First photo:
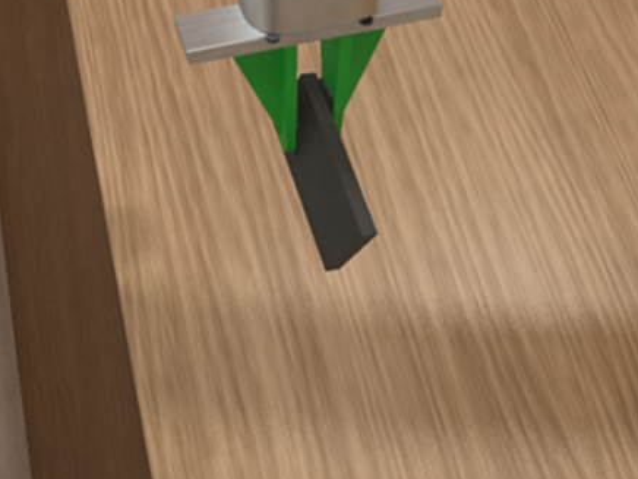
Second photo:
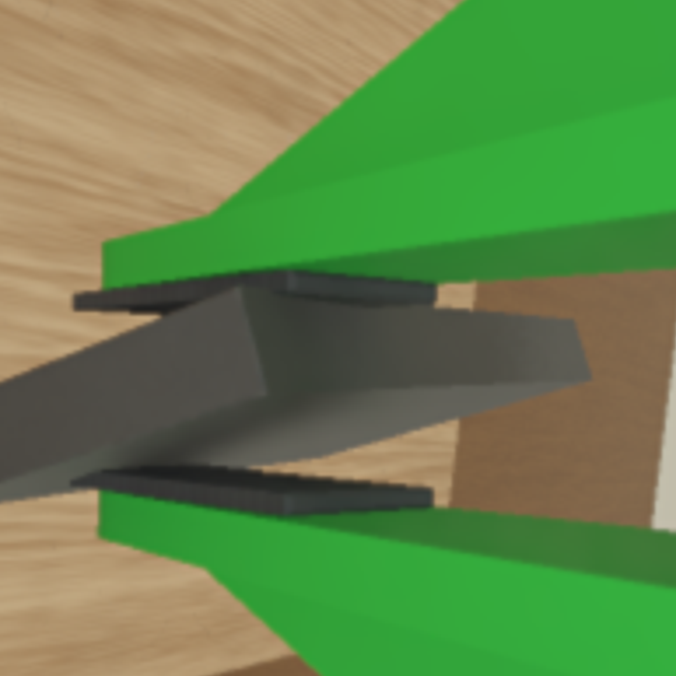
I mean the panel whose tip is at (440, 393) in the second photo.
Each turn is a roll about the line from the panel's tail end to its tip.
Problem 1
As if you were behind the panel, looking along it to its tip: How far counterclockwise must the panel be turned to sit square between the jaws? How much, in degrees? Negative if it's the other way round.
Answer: -17

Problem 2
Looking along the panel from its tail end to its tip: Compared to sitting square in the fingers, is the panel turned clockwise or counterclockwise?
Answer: counterclockwise

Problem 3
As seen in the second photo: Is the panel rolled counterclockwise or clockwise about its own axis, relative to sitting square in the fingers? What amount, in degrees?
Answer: counterclockwise, 17°
